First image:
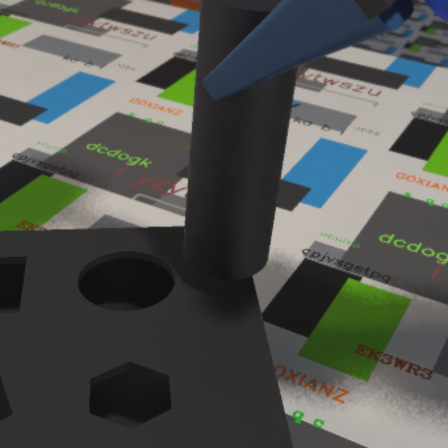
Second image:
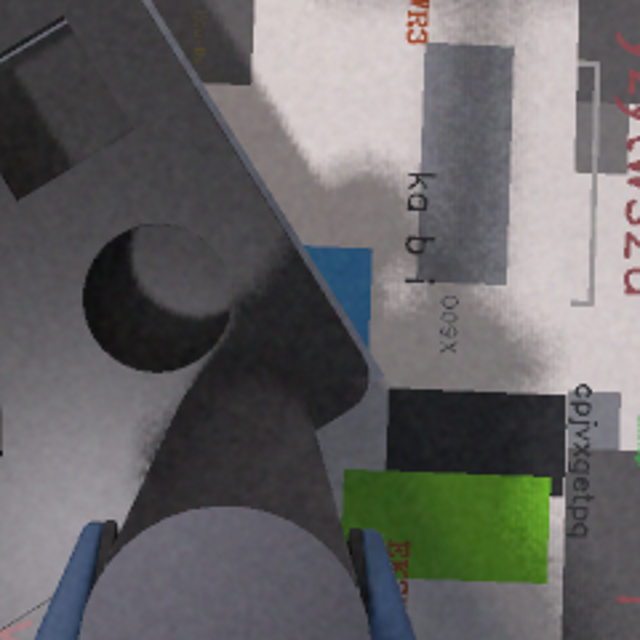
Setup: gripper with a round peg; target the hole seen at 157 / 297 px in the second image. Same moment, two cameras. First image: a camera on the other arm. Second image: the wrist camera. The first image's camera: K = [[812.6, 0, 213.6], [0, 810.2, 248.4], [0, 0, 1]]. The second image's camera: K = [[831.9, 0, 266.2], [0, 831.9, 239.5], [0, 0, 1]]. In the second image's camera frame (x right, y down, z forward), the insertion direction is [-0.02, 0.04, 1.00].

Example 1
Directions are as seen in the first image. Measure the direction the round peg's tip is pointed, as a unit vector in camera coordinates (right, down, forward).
[-0.08, 0.79, 0.61]
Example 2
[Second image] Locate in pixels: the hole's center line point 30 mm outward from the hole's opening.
(140, 301)
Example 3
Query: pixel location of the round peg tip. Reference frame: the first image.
(225, 252)
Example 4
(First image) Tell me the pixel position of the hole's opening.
(126, 279)
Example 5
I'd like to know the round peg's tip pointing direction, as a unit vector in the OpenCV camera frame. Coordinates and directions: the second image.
[-0.01, -0.01, 1.00]
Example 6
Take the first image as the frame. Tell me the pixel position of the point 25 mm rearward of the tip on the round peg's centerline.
(232, 193)
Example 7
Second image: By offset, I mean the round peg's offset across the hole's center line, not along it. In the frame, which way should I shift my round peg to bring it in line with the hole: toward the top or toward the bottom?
top
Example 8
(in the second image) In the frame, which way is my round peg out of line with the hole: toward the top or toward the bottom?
bottom
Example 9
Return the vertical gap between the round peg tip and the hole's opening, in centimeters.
0.98
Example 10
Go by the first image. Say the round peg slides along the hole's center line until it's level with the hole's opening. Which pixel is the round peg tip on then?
(224, 273)
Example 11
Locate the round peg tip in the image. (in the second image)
(243, 432)
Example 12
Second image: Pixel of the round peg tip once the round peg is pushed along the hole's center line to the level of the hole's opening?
(243, 424)
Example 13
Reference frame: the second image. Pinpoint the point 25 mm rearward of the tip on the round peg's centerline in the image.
(240, 465)
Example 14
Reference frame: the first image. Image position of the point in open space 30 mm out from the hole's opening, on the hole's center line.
(124, 208)
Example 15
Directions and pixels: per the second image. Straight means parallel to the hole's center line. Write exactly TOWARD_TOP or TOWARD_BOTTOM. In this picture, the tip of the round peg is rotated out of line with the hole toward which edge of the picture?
TOWARD_TOP
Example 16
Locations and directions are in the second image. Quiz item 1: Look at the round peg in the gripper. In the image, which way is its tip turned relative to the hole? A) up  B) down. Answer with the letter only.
A
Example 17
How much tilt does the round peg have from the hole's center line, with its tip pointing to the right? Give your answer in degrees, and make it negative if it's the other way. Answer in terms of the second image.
1
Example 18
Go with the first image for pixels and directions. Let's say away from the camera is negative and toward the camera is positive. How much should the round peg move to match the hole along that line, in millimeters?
+4.2 mm
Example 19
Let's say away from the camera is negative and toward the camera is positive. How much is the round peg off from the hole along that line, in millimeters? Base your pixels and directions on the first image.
-4.2 mm
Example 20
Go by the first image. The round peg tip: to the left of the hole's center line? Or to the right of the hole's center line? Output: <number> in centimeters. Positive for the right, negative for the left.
3.48
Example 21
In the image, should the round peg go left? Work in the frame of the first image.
Yes
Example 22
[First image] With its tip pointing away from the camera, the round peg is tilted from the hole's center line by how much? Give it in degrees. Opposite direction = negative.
2
